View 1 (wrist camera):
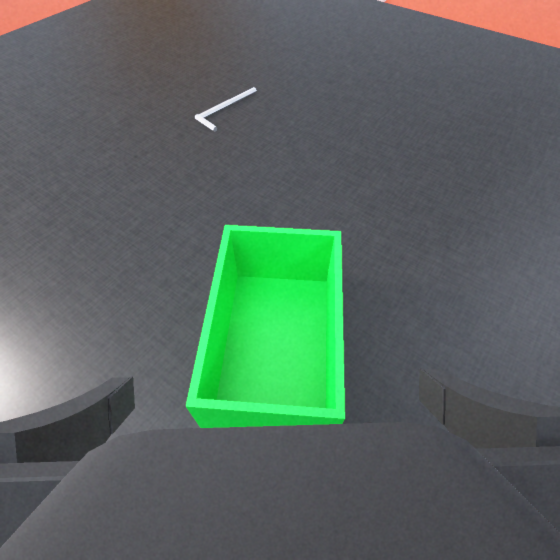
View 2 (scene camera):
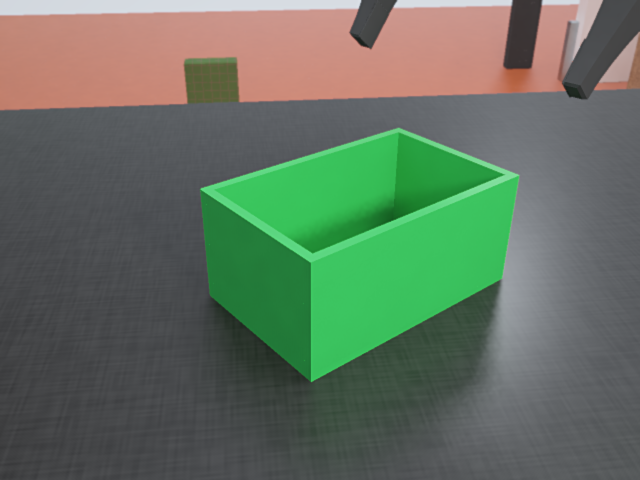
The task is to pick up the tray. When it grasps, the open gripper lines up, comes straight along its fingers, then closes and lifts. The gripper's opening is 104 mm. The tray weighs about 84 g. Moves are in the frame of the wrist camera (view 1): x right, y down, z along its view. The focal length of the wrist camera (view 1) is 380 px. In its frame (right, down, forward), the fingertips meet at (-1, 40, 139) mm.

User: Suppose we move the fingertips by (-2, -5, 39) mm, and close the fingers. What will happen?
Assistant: The fingers miss it, and close on air.
